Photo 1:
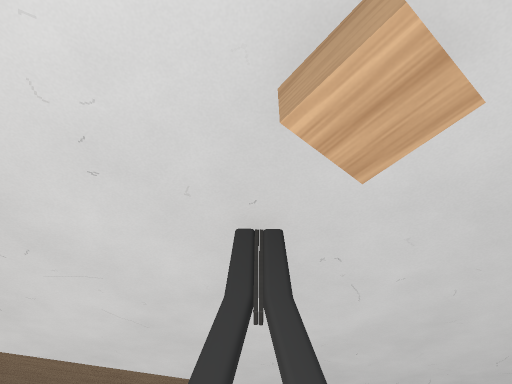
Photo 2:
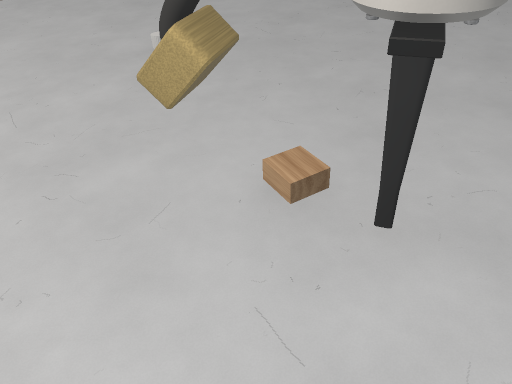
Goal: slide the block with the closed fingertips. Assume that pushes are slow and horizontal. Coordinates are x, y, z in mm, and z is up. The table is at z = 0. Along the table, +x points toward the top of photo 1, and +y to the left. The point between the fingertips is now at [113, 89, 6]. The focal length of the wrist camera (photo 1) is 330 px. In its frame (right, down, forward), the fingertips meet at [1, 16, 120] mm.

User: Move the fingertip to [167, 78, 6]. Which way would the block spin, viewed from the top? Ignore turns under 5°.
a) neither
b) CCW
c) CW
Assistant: c

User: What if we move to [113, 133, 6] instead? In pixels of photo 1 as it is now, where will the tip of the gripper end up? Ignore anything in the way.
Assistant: [139, 235]

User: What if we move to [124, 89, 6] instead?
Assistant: [259, 217]
